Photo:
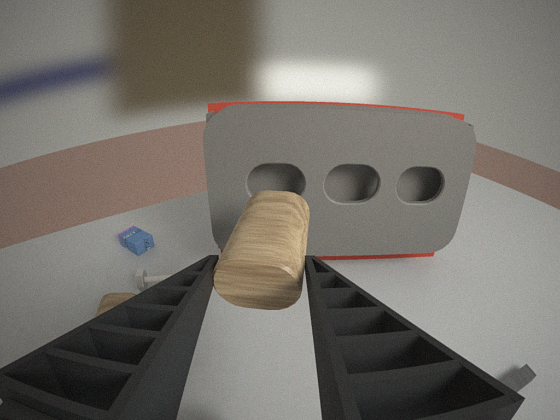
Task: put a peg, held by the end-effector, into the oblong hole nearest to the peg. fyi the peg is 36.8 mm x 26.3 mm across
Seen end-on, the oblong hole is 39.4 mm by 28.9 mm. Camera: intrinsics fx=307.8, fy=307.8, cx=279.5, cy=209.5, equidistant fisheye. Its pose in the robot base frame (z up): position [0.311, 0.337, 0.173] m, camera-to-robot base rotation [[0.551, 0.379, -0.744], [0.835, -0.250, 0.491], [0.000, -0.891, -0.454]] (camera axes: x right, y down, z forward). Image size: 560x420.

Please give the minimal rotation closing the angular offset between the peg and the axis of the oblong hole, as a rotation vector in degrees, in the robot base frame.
[0, 0, 7]
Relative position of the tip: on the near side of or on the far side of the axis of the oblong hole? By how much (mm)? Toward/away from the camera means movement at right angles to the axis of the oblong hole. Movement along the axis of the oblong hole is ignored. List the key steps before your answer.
Tip at (277, 211), oblong hole at (275, 184)
Gap along the axis ≈ 35.4 mm
Pushed straight in, it lands at (278, 187)
Its miss has a component of 2.8 px to the far side
Scale that way ≈ 1.36 px/mm
Offset = 2.8 / 1.36 = 2.1 mm
Answer: Far side, 2.1 mm
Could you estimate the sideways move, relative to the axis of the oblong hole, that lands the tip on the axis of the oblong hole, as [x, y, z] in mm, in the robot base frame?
[-0.9, -1.3, 2.1]
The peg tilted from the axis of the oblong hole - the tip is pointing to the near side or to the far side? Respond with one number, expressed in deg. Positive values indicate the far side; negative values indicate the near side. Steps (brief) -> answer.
If it were straight, the peg would be seen about 27° from end-on
It's seen about 28° from end-on
Its tail end leans 28 - 27 = 1° to the far side, so its tip points to the near side
Answer: -1
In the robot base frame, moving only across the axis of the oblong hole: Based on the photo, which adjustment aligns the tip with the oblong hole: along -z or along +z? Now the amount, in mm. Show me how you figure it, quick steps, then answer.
Move right ≈ -1.7 mm, along [0.55, 0.83, -0.03]
Move to the far side ≈ -2.1 mm, along [-0.01, -0.02, -1.00]
z: -1.7 × -0.03 + -2.1 × -1.0 = 2.2 mm
Answer: +z, 2.2 mm
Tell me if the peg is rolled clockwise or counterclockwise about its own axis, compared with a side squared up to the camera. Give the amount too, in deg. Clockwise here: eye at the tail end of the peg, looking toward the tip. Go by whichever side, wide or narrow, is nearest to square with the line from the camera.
Counterclockwise, 15°
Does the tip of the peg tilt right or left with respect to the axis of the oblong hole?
Right
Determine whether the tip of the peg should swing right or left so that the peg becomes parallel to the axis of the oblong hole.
Left
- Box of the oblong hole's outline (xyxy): [246, 164, 304, 203]
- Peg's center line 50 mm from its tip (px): (262, 263)
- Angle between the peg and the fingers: 13°
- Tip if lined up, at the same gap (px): (274, 207)
